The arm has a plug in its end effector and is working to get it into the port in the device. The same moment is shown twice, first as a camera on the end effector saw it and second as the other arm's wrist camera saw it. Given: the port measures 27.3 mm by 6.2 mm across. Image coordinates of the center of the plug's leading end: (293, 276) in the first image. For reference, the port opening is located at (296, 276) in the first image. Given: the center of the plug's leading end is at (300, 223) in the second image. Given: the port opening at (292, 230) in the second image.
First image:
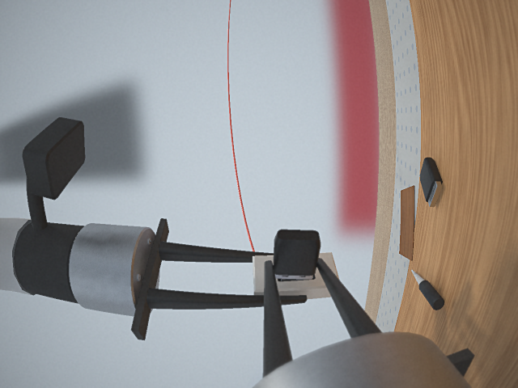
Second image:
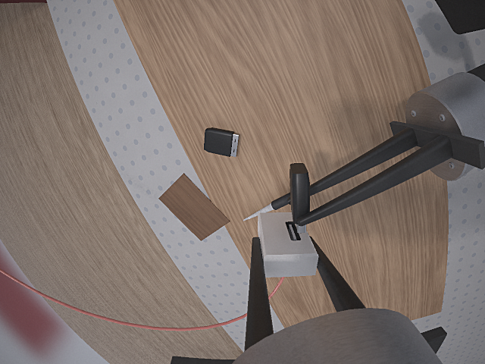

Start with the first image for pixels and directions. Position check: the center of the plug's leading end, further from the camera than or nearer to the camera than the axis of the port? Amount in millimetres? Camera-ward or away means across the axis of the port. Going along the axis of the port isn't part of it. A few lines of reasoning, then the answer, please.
The first image: leading end at (293, 276), port at (296, 276)
The second image: leading end at (300, 223), port at (292, 230)
Let g be the gap along the axis, d the offset away from the first image's camera, and s the offset to the right in the first image
s ≈ -2.2 mm
In the first image it looks 0.2 mm out along the axis: 0.57 g + 0.82 d + 0.01 s = 0.2
In the second image it looks 5.1 mm out along the axis: 0.88 g + 0.02 d + 0.47 s = 5.1
Solving: g = 7.1 mm, d = -4.6 mm
So: Nearer, 4.6 mm

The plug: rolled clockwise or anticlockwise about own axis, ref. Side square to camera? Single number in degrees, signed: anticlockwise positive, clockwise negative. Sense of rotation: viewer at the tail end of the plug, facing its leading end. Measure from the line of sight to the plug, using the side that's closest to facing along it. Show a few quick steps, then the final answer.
Across its leading end, its midline runs from (274, 275) to (312, 276)
Square to the camera, that would run from (274, 273) to (312, 278)
So it's rolled about 7° anticlockwise
So: 7

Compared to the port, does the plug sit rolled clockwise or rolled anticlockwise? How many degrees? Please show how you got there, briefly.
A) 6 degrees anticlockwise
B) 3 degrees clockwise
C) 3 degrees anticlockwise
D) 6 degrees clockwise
Across its leading end, its midline runs from (274, 275) to (312, 276)
Matched to the port, that would run from (274, 277) to (312, 274)
So it's rolled about 6° clockwise
So: D

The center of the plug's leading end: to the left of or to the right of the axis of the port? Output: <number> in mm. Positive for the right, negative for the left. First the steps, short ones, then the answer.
Leading end at (293, 276), port at (296, 276)
Gap along the axis ≈ 7.1 mm
Pushed straight in, it lands at (292, 281)
Its miss has a component of 3.1 px to the left
Scale that way ≈ 1.38 px/mm
Offset = 3.1 / 1.38 = 2.2 mm
So: -2.2

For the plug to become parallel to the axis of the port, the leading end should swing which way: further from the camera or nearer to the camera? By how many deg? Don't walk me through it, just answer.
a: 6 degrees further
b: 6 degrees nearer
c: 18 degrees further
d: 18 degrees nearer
a

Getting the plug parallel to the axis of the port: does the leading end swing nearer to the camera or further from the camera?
Further

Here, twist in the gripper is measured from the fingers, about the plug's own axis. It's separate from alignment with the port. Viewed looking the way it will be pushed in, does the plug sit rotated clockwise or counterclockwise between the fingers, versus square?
clockwise

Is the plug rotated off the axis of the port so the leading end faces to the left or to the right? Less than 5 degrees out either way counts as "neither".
neither
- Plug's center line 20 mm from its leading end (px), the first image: (295, 256)
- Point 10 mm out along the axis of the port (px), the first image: (297, 268)
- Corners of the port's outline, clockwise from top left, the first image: (277, 274), (313, 272), (315, 279), (278, 281)
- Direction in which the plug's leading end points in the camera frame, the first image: [0.00, 0.84, 0.54]
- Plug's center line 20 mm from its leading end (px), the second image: (299, 195)
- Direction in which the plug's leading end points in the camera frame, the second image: [0.10, 0.95, 0.30]
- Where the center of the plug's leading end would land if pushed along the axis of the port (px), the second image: (299, 232)
